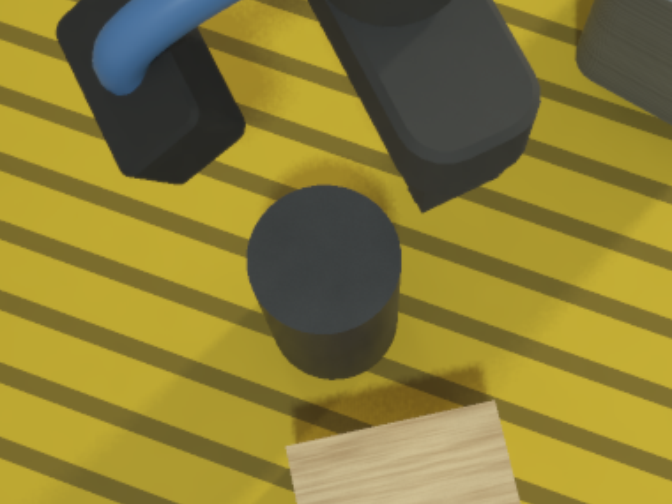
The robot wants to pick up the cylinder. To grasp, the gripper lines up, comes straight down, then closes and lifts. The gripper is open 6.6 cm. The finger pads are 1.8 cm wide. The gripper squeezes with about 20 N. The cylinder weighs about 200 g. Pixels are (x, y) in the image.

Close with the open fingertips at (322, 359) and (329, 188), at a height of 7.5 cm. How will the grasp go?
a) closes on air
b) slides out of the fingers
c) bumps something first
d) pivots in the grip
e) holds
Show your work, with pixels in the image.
Way in: clear.
The fingers overlap it by 1.7 cm from their tips.
Width at the pads: 5.4 cm
Once gripped, the pads press on it head-on.
Weight: about 200 g
Center of mass: (329, 291), 0.0 cm horizontally from the middle of where it's gripped
The pads can hold that.
Answer: e
